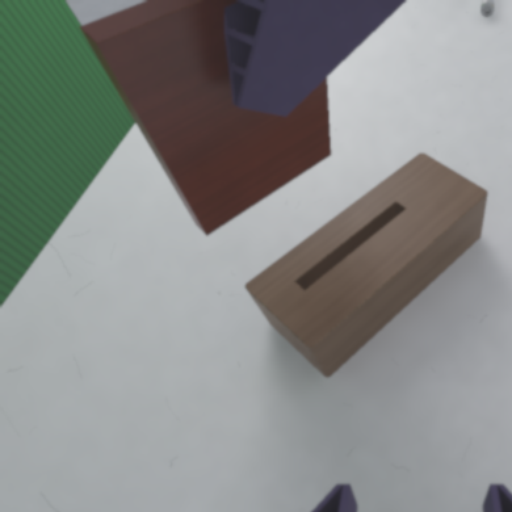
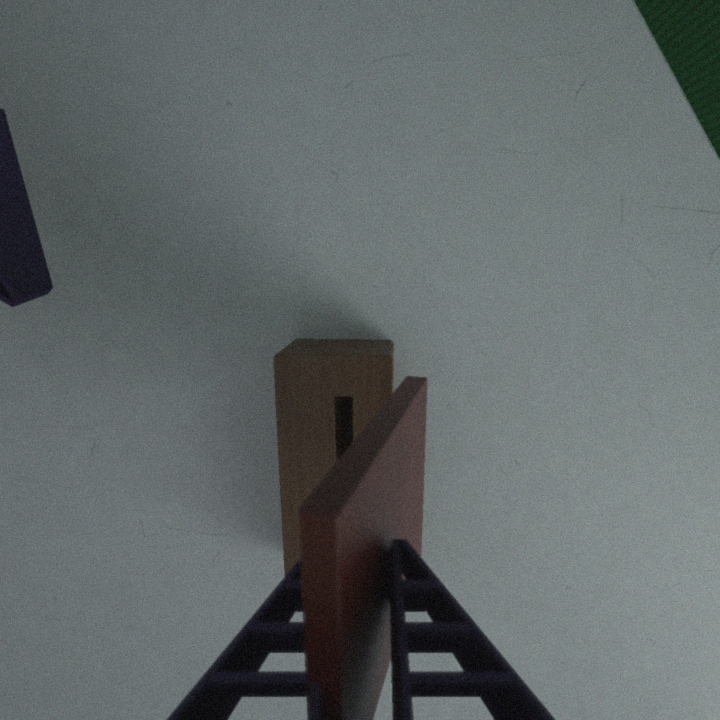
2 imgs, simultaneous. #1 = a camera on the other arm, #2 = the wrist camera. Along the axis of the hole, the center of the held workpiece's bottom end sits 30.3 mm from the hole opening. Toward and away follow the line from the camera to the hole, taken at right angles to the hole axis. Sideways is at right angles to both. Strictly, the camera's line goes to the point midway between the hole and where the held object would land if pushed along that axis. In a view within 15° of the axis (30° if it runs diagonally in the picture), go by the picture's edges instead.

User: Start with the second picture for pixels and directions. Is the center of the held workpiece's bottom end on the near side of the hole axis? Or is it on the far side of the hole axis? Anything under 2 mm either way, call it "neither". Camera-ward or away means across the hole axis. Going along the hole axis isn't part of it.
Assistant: Near side

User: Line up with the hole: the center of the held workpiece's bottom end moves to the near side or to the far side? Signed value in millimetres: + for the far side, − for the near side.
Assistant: +20.9

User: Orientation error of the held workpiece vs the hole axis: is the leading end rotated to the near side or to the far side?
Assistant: Near side

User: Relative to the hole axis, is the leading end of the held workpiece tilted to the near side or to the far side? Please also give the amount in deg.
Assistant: Near side, 2.3°

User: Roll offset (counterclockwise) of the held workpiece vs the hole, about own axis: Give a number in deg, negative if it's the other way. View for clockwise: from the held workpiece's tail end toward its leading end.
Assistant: -0.3

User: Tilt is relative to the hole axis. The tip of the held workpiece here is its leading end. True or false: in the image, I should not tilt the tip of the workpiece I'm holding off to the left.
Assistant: False

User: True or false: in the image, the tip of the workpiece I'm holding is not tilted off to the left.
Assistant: True
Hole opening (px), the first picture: (353, 242)
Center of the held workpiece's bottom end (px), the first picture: (268, 188)
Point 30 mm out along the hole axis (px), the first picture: (342, 198)
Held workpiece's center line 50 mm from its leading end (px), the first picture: (242, 92)
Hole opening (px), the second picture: (344, 471)
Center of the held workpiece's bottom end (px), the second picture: (414, 468)
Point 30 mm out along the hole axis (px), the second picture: (334, 510)
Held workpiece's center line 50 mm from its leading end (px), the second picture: (374, 560)
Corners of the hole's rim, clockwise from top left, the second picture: (334, 396), (352, 396), (353, 541), (337, 540)
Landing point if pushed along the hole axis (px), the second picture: (412, 435)
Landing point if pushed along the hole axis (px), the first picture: (288, 233)
